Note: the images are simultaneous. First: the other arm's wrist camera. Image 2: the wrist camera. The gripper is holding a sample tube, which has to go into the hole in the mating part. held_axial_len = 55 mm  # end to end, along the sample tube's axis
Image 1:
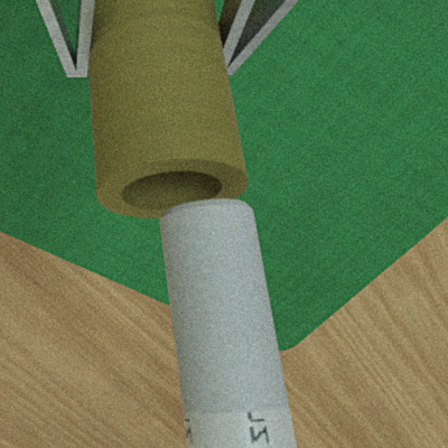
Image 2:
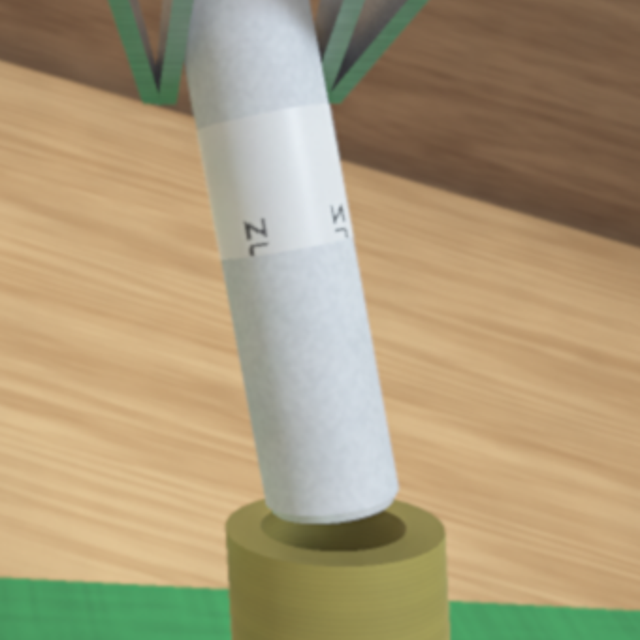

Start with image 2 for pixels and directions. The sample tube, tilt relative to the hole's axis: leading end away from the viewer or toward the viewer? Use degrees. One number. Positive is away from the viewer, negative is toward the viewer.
-1.4
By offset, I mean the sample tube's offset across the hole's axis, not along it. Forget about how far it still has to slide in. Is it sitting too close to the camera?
Yes
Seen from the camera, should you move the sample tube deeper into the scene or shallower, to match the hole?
Deeper
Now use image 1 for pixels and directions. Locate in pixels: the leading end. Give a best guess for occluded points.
[204, 210]
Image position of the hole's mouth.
[170, 191]
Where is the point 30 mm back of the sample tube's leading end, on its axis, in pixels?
[238, 430]
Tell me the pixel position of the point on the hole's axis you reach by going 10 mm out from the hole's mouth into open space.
[178, 253]
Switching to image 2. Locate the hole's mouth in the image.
[332, 525]
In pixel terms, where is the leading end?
[332, 503]
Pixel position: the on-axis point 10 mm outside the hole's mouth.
[327, 435]
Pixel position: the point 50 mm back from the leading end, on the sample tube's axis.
[246, 32]
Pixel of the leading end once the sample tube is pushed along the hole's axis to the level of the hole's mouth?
[334, 541]
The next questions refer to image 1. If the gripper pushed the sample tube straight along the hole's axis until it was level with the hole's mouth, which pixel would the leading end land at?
[200, 185]
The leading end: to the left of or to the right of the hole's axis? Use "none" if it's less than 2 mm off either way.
Right
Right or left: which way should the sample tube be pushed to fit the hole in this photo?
It should be pushed to the left.
